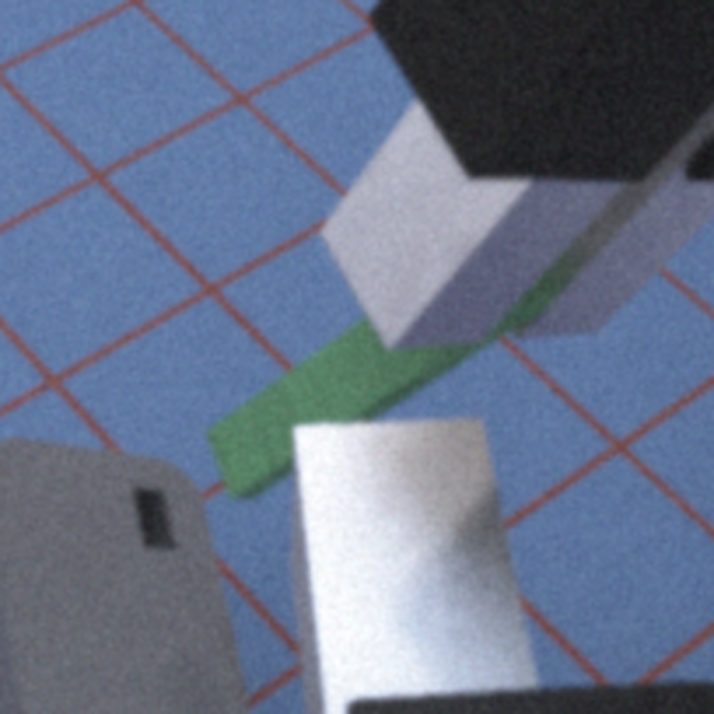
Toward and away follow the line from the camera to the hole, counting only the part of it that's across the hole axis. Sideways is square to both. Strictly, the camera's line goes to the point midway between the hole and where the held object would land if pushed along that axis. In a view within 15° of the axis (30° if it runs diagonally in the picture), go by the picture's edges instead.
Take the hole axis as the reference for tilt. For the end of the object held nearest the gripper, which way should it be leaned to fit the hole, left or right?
left

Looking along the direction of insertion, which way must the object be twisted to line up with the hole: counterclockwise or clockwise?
clockwise

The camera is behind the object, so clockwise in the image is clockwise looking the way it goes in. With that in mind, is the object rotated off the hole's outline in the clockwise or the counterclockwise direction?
It's rotated off in the counterclockwise direction.

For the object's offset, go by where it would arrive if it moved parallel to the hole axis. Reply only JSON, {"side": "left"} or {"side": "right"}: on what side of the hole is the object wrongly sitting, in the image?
{"side": "right"}

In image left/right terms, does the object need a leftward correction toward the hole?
Yes
